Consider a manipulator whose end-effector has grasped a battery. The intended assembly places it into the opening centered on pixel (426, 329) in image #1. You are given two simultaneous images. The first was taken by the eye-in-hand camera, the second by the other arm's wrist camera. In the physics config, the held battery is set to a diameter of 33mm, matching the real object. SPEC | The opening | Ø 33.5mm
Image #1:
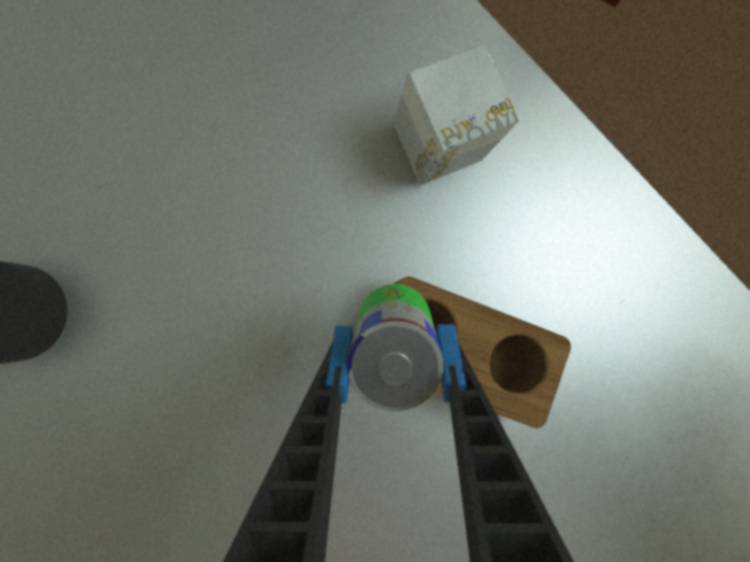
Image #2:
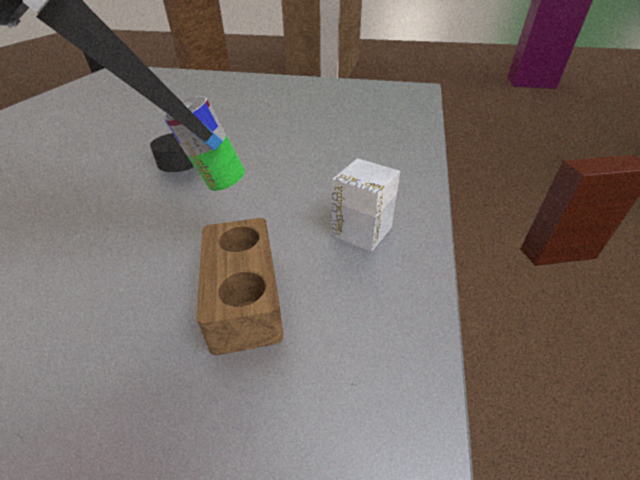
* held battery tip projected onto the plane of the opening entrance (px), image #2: (235, 221)
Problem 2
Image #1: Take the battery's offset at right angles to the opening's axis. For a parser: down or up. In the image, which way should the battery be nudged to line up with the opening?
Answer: down
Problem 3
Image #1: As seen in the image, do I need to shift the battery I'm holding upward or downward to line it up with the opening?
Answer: downward
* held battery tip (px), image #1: (394, 318)
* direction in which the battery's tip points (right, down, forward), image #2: [0.30, 0.69, 0.66]
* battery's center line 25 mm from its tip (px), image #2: (210, 151)
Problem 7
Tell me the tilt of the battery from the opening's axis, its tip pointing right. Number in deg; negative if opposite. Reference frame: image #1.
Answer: +6.4
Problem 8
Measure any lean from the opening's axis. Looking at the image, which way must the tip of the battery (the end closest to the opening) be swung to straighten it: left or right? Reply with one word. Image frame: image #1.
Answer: left
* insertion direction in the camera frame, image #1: [-0.09, 0.06, 0.99]
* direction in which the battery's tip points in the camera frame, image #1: [0.03, -0.21, 0.98]
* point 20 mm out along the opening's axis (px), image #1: (433, 330)
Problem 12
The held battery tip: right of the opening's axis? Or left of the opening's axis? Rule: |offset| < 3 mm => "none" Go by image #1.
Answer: left
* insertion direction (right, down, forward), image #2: [0.01, 0.76, 0.65]
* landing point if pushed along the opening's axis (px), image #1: (385, 317)
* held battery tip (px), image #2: (226, 178)
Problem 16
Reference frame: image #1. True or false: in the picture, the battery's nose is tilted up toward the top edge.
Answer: True
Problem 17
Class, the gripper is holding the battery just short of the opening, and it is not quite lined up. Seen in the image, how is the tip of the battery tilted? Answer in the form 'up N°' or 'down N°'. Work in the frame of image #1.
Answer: up 15.6°
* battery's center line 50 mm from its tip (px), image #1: (395, 356)
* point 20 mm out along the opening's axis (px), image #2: (234, 218)
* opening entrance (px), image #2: (238, 237)
